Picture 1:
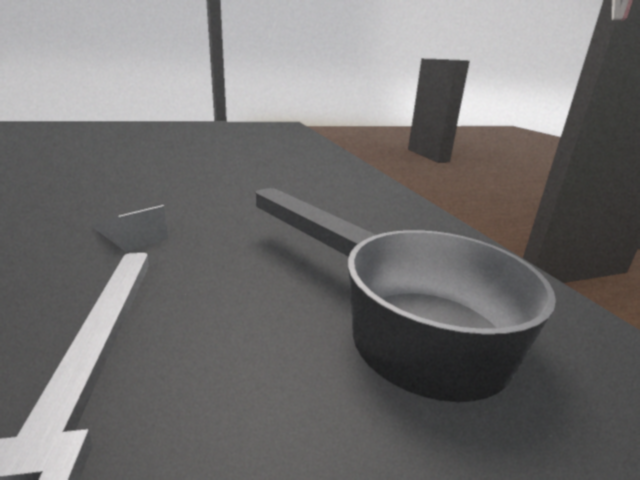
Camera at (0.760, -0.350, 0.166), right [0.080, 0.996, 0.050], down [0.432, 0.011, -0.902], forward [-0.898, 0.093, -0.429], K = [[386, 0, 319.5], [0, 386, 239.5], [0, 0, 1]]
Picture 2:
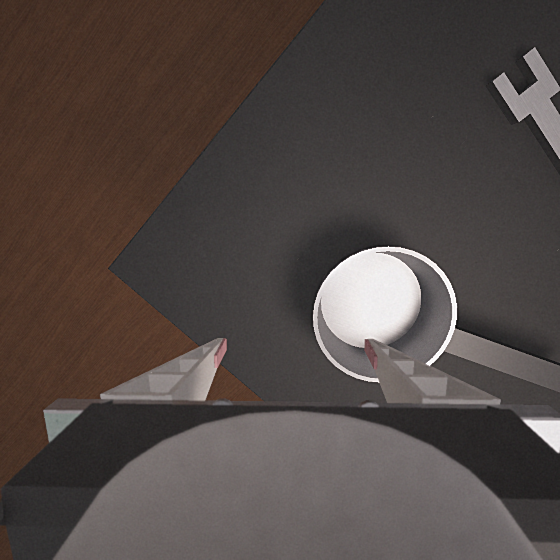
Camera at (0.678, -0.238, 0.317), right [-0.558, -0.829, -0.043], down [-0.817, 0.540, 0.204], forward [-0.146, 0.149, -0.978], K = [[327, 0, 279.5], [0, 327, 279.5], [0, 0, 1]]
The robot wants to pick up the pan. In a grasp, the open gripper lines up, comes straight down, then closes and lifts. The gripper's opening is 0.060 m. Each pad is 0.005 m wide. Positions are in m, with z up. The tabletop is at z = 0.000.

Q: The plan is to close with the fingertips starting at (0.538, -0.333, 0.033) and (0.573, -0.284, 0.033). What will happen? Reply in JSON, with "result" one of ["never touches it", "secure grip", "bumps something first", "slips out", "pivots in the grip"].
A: {"result": "pivots in the grip"}
